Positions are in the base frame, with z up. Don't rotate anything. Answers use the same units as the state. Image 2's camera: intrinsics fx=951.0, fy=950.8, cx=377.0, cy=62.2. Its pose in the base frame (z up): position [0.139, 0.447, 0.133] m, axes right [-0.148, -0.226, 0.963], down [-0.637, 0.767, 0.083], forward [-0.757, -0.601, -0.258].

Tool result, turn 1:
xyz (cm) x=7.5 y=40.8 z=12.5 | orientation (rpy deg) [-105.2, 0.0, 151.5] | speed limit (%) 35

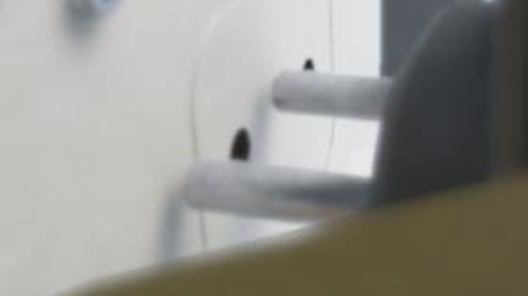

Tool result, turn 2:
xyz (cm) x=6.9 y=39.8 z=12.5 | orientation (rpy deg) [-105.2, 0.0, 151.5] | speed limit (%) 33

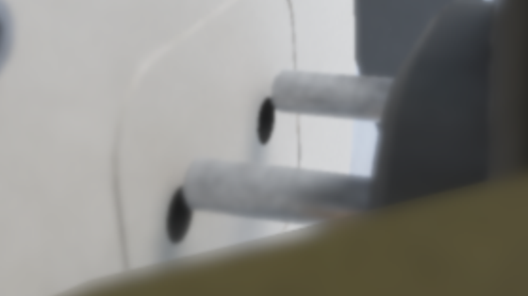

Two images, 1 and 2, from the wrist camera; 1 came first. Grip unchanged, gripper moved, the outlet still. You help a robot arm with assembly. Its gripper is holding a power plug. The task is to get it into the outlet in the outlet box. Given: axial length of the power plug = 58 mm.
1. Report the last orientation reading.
[-105.2, 0.0, 151.5]
